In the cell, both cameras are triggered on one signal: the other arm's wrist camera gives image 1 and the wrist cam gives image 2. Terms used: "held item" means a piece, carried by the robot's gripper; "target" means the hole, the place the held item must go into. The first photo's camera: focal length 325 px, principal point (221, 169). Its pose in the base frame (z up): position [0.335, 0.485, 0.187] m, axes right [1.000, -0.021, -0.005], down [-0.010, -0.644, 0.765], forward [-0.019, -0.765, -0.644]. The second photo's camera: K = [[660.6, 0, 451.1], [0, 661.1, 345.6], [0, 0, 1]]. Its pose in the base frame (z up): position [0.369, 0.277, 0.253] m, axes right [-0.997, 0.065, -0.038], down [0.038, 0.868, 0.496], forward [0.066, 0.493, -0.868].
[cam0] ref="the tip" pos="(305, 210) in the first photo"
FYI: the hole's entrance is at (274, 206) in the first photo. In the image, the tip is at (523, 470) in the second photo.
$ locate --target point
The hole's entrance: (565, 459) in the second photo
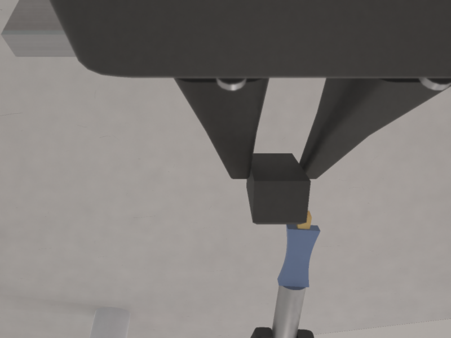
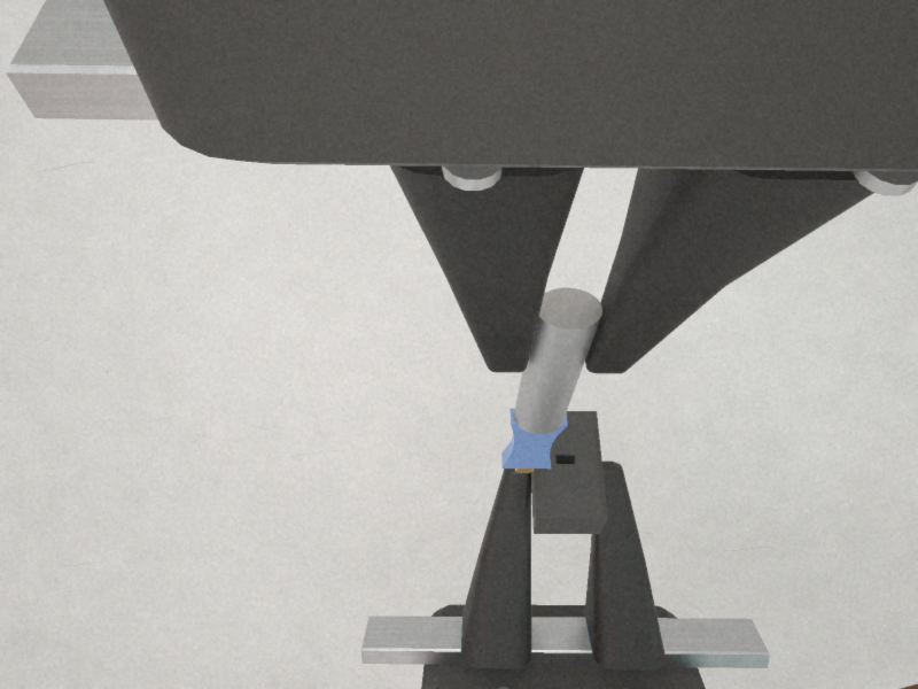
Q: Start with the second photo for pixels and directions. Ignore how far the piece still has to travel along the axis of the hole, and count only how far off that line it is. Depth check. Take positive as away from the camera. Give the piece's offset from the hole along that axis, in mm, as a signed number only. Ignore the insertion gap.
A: -5.3
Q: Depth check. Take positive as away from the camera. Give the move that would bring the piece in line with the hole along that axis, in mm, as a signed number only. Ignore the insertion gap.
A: +5.3
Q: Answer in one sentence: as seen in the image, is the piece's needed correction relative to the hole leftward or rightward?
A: Its needed correction is rightward.
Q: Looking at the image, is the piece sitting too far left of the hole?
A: Yes
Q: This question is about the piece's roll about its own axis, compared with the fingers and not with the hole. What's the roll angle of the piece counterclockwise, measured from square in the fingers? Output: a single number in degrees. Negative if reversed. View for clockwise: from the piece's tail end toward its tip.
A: 0
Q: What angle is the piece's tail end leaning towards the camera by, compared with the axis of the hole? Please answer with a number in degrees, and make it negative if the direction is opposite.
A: -1
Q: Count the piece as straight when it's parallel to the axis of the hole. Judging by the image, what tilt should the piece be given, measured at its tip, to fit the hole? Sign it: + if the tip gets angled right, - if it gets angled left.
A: 4°
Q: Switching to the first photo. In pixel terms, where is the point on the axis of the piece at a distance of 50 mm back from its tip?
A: (286, 318)
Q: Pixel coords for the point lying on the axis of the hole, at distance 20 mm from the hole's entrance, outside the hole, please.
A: (271, 252)
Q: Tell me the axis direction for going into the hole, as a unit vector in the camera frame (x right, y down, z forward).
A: [0.00, -0.94, -0.35]
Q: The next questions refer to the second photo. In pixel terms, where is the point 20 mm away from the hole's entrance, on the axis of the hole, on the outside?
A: (573, 427)
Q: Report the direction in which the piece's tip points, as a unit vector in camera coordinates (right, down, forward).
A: [-0.01, 0.52, 0.86]
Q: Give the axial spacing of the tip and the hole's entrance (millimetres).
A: 0.2 mm
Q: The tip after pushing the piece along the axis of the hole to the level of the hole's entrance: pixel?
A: (523, 471)
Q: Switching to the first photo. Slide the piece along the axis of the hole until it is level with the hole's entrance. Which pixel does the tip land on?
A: (305, 210)
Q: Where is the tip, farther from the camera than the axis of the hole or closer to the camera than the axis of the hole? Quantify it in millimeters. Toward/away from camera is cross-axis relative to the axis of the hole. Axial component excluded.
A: Closer, 0.5 mm
